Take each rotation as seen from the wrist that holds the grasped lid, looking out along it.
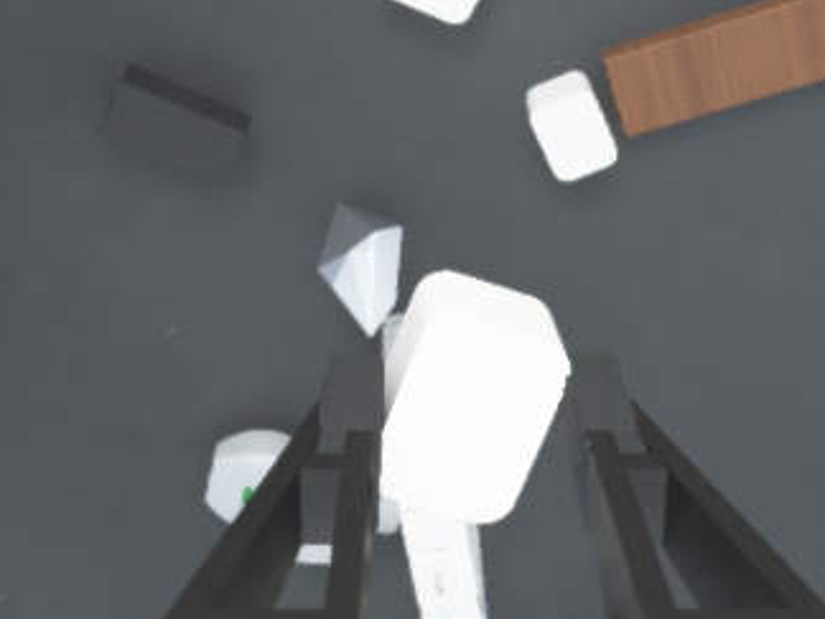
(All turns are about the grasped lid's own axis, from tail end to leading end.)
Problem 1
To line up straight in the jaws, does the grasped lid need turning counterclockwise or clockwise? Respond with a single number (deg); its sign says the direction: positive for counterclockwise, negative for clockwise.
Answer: 20
